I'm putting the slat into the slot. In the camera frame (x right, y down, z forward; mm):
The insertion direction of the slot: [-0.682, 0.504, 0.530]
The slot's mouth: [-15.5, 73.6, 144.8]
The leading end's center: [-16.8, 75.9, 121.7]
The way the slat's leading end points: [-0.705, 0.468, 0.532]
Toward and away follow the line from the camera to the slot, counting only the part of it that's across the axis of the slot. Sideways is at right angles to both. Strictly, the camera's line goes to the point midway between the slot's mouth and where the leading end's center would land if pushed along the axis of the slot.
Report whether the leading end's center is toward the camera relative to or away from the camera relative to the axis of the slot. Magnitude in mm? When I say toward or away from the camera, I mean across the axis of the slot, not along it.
17 mm toward
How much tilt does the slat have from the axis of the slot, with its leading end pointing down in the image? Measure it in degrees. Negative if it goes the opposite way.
-2
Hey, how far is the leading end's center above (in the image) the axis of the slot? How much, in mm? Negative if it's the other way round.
-12
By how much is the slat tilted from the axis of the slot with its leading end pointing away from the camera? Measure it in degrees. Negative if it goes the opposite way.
-1
